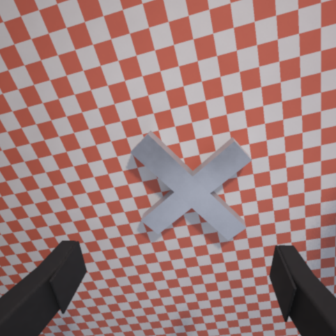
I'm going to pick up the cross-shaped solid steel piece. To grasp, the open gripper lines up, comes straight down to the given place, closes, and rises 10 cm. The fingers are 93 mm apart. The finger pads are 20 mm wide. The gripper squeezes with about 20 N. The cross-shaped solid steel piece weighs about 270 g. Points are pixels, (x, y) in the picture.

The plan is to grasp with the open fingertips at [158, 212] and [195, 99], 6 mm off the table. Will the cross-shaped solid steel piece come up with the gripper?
No.
